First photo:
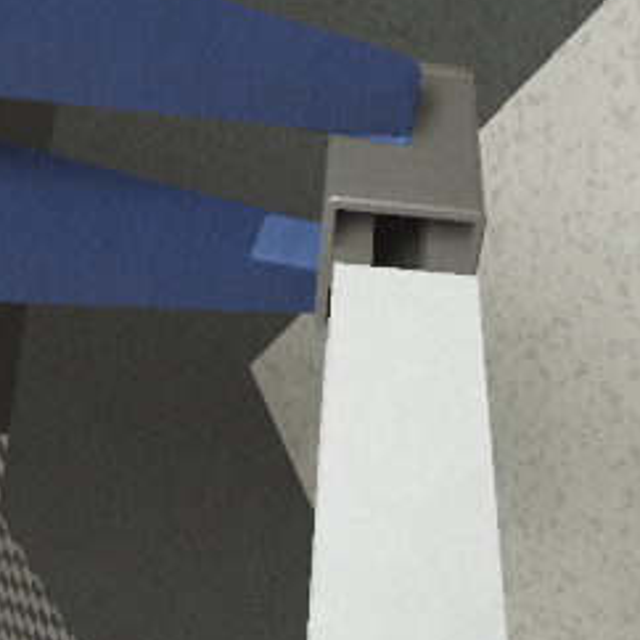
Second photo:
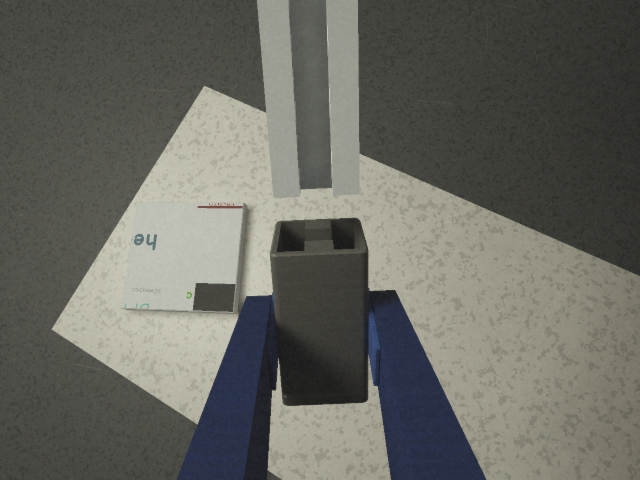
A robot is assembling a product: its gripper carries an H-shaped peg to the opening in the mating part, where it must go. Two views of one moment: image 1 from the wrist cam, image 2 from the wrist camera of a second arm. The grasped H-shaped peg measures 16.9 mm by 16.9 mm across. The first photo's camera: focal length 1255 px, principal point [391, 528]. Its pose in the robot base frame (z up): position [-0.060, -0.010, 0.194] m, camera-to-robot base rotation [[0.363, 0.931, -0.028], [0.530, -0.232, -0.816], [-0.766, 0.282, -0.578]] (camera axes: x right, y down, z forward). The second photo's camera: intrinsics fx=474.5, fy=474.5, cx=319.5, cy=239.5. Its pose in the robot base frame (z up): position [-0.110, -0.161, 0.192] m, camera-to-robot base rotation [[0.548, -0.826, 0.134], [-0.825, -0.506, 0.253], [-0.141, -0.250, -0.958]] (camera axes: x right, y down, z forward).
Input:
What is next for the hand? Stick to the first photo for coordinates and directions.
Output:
It's lined up and straight, so push it straight in.

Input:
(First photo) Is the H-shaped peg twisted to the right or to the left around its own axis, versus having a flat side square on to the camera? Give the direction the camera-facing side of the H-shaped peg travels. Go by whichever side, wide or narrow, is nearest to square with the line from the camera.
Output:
right
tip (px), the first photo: [397, 328]
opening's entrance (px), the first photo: [397, 274]
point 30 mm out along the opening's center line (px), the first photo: [398, 428]
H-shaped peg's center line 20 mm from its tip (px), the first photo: [398, 436]
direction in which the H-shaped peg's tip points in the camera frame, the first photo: [0.00, -0.72, 0.70]
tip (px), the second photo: [316, 184]
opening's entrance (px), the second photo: [318, 234]
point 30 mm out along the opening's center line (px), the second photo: [312, 93]
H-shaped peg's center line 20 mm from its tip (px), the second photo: [311, 85]
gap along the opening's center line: 11.4 mm
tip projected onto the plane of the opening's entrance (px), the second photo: [318, 234]
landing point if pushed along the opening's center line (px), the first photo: [397, 273]
